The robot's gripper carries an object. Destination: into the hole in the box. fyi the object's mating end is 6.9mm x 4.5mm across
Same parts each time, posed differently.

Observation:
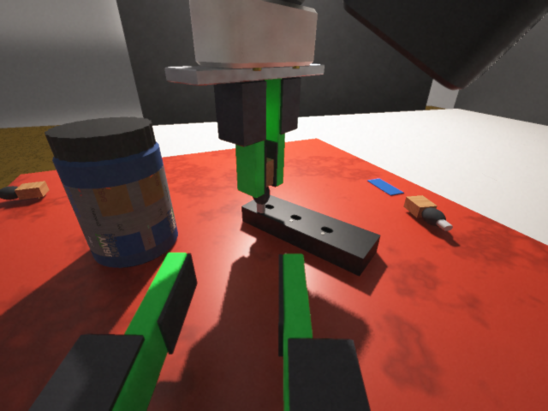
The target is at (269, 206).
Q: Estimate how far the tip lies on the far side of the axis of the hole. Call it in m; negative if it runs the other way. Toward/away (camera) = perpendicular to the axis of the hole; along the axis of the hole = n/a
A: -0.007
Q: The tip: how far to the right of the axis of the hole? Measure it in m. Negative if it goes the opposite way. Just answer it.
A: -0.006
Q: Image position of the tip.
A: (260, 211)
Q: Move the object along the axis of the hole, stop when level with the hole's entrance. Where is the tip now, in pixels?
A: (260, 211)

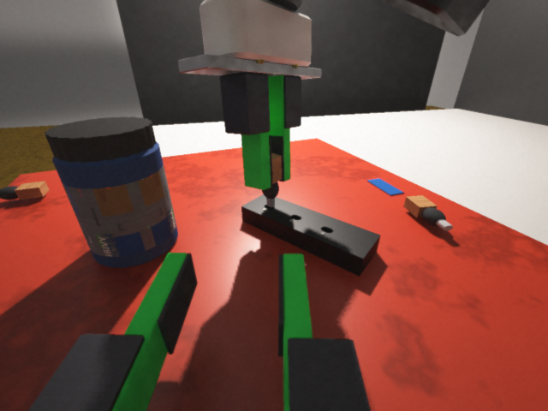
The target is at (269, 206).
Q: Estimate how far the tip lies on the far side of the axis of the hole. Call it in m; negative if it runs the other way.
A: 0.001
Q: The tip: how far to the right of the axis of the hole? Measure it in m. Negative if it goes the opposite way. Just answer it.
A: 0.001
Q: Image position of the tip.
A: (270, 205)
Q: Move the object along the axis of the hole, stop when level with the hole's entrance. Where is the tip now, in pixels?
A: (270, 206)

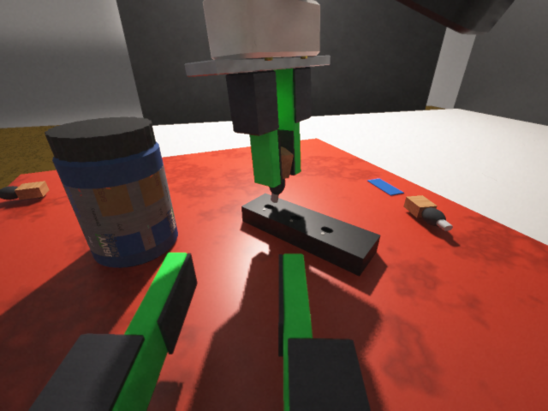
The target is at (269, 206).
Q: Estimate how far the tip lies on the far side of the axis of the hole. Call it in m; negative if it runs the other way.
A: 0.002
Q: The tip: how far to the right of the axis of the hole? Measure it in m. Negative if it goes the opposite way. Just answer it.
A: 0.004
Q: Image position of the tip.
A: (274, 200)
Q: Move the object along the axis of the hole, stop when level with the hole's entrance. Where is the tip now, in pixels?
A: (274, 205)

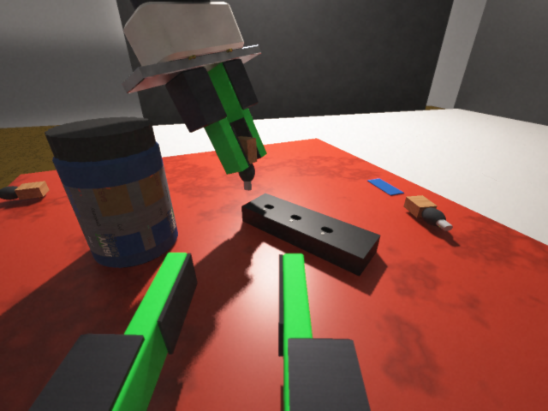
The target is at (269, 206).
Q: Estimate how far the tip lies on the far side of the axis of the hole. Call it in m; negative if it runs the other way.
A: 0.014
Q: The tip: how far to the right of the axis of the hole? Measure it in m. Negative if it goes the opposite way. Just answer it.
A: -0.016
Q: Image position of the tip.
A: (247, 189)
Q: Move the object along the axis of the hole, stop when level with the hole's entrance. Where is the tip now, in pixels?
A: (248, 198)

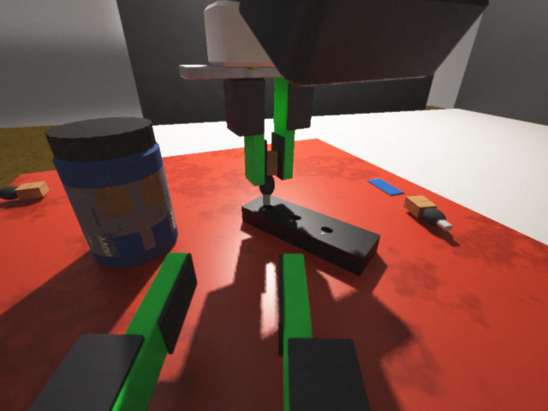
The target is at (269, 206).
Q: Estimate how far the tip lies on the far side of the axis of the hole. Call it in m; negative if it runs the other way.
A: 0.002
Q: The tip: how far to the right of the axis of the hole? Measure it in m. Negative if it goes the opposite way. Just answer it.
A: -0.002
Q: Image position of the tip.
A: (266, 204)
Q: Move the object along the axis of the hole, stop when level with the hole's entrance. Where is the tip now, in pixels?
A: (266, 205)

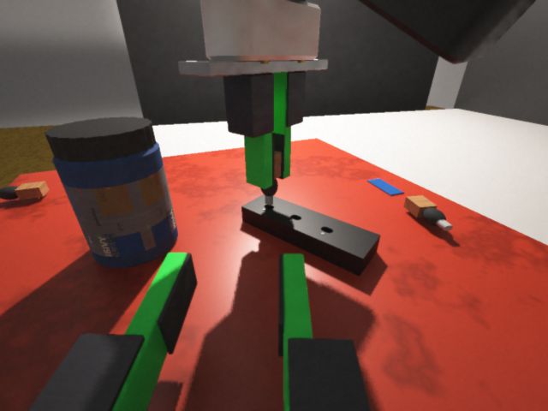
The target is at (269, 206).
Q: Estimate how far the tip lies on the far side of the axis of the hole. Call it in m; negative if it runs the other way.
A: 0.000
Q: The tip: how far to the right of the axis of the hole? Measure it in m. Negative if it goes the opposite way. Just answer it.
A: 0.000
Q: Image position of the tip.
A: (269, 203)
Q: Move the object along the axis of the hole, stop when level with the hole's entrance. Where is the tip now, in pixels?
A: (269, 206)

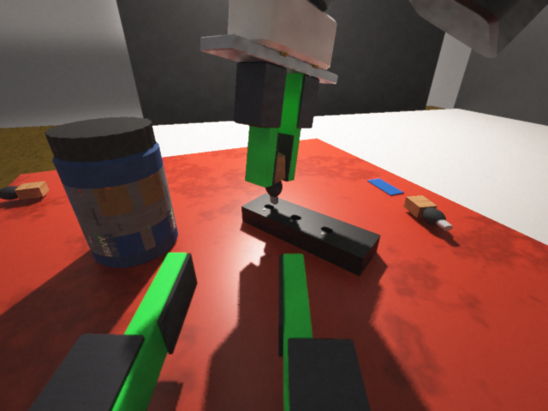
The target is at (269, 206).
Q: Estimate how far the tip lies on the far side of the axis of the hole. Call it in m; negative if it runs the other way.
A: 0.000
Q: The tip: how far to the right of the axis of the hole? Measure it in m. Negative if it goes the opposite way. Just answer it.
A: 0.004
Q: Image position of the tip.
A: (274, 202)
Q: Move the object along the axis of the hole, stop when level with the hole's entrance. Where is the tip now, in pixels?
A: (274, 206)

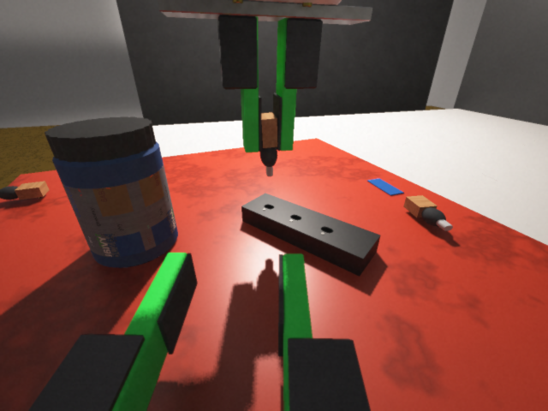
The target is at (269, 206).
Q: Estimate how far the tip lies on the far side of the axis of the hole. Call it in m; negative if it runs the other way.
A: -0.004
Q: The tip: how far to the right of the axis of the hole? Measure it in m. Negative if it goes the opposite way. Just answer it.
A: 0.001
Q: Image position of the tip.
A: (269, 174)
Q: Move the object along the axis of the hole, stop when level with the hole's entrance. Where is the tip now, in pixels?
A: (270, 209)
